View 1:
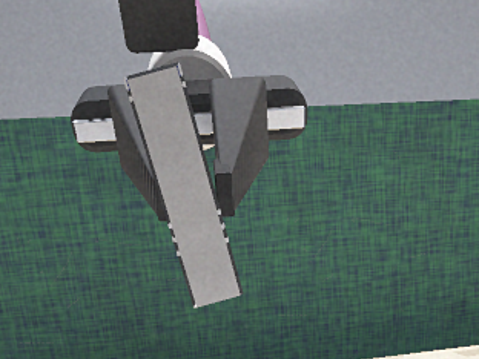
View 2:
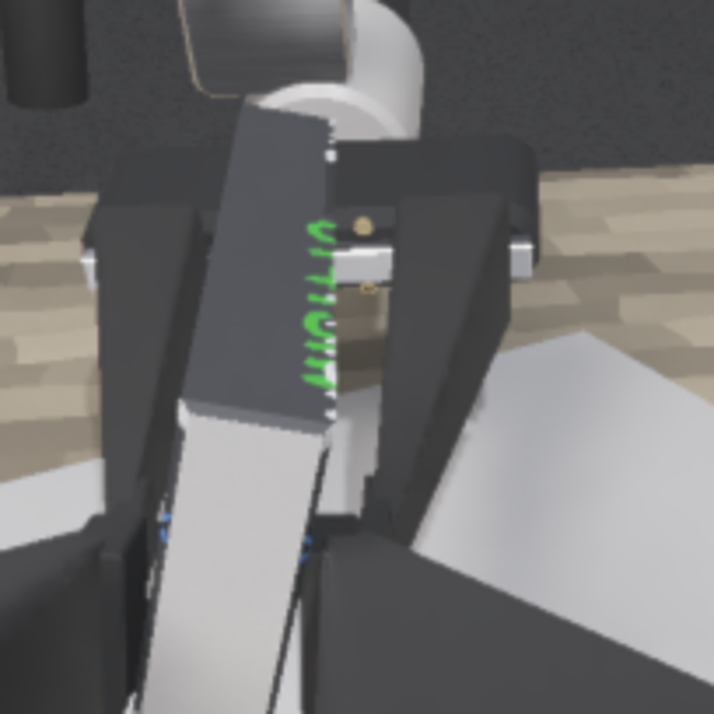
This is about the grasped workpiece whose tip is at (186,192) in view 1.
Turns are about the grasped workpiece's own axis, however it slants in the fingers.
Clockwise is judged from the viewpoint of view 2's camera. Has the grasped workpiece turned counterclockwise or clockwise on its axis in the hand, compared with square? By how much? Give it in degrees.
clockwise, 11°

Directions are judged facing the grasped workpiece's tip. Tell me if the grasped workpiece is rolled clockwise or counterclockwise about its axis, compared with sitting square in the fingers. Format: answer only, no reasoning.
counterclockwise
